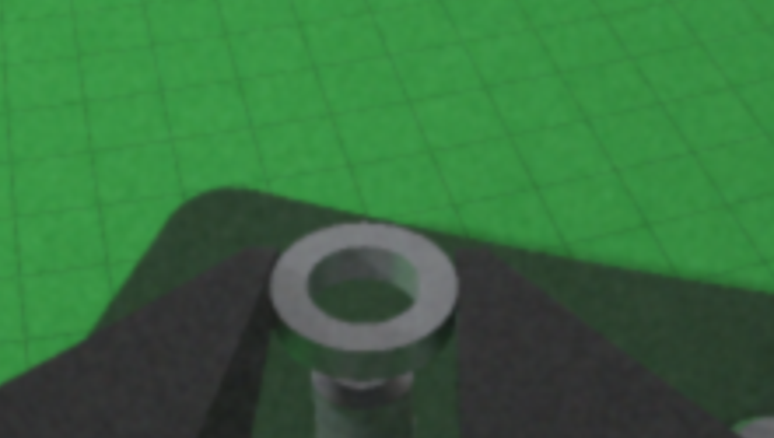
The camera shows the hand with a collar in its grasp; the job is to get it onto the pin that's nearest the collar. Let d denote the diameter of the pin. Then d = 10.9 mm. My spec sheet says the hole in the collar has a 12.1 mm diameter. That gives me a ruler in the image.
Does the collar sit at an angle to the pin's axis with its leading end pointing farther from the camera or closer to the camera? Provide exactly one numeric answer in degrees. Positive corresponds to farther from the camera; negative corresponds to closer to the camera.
-2
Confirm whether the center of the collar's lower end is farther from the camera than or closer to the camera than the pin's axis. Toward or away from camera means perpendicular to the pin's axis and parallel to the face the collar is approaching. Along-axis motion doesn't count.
farther
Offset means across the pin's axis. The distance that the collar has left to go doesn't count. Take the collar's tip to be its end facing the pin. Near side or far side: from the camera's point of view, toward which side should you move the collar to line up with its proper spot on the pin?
Near side
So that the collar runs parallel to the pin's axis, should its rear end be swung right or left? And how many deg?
2 degrees left
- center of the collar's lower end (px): [364, 316]
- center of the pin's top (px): [362, 362]
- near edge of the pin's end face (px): [363, 388]
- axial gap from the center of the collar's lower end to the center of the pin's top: 0.43 cm
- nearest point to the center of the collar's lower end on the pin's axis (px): [360, 336]
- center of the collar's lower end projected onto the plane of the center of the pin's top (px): [365, 342]
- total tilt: 2 degrees
